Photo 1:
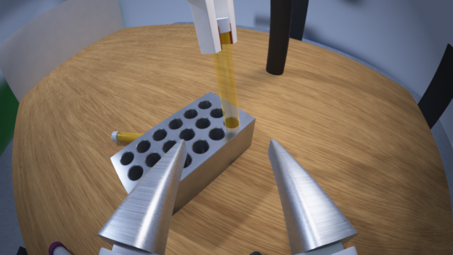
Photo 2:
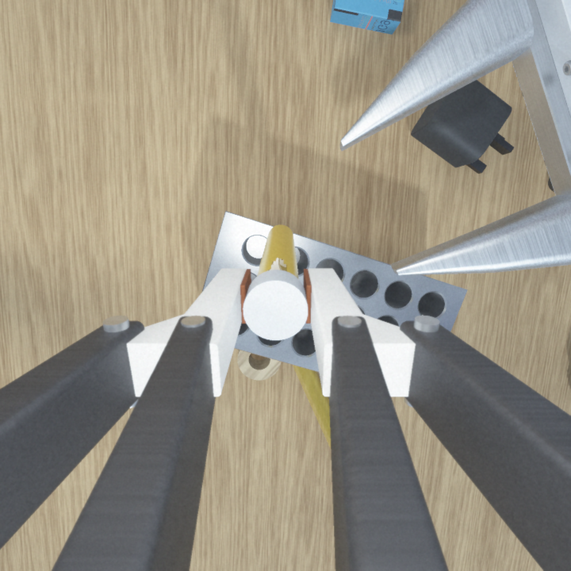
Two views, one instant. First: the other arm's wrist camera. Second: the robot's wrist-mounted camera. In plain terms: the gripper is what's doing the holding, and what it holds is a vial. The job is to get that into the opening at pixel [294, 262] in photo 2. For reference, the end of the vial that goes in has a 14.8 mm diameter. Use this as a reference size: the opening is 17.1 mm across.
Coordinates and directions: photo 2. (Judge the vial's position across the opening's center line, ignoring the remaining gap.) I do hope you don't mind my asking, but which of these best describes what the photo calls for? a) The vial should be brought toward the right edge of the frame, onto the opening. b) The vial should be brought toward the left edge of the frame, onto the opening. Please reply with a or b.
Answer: a
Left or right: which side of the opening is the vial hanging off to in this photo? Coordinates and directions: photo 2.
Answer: left
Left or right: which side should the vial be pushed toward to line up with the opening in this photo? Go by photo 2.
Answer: right
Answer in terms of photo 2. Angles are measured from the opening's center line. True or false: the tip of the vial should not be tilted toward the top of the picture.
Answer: True
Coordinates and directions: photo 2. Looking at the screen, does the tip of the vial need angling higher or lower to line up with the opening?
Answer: Lower
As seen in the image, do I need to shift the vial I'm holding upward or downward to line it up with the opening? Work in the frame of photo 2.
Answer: downward
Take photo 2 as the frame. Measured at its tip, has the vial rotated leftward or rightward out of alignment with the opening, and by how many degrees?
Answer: Rightward, 4°
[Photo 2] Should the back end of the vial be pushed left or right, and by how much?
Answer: Right, 4°
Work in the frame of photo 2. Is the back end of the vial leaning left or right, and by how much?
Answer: Left, 4°
